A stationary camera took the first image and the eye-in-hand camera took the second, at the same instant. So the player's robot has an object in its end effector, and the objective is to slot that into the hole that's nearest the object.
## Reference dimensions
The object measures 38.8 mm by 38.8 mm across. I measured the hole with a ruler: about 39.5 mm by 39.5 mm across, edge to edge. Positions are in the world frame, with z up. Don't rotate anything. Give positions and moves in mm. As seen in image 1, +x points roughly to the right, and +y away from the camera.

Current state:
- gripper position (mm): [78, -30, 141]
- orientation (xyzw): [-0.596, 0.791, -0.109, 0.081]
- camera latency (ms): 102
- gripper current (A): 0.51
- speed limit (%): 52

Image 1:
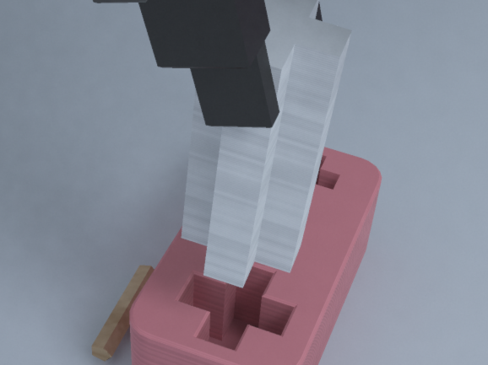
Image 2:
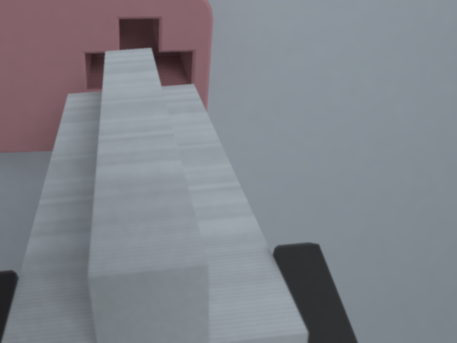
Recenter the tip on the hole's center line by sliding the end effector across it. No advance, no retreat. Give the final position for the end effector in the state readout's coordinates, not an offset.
[78, -33, 141]
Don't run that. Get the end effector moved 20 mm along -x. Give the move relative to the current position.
[-20, 0, 0]
